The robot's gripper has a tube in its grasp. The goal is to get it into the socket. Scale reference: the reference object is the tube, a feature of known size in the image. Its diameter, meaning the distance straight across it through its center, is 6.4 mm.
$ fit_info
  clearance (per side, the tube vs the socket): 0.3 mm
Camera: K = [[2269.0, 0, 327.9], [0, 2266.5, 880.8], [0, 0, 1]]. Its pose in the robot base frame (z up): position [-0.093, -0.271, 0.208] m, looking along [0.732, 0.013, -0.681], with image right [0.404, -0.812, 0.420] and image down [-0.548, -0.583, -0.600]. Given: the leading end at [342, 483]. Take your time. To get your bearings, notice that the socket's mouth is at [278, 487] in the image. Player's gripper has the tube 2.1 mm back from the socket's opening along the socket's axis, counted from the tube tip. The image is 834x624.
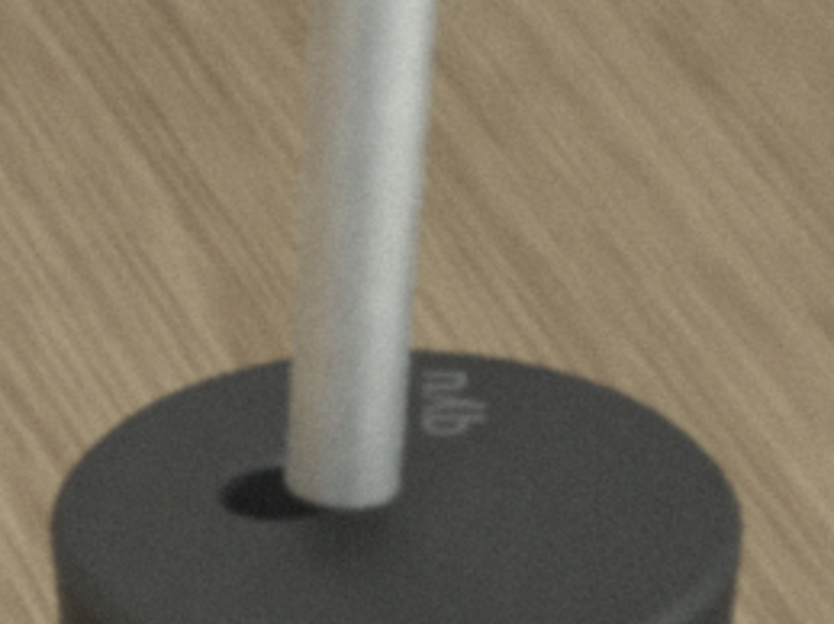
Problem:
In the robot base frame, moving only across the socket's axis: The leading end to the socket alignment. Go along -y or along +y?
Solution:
+y
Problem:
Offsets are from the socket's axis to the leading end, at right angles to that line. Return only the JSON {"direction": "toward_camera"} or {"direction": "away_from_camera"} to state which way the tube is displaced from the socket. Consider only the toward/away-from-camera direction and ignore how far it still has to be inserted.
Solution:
{"direction": "toward_camera"}
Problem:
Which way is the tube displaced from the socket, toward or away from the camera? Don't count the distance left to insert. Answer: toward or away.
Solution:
toward
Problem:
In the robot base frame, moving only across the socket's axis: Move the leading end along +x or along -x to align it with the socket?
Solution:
+x
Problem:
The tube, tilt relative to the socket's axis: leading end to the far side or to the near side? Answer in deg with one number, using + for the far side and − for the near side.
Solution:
-5
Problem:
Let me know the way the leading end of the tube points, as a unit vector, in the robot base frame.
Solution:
[-0.08, -0.43, -0.90]
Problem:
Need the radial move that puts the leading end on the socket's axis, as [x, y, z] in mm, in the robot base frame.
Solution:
[1.7, 4.3, -2.2]
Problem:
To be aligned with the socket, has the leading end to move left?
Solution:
Yes
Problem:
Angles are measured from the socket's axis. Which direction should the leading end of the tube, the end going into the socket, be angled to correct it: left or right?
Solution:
right
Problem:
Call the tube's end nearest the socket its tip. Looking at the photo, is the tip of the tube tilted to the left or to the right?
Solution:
To the left.
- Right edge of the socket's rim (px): [338, 486]
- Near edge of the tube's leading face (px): [344, 506]
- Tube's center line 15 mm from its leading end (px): [359, 220]
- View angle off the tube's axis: 67 degrees
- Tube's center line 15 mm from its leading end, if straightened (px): [339, 228]
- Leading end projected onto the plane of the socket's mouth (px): [342, 516]
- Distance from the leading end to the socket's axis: 5 mm
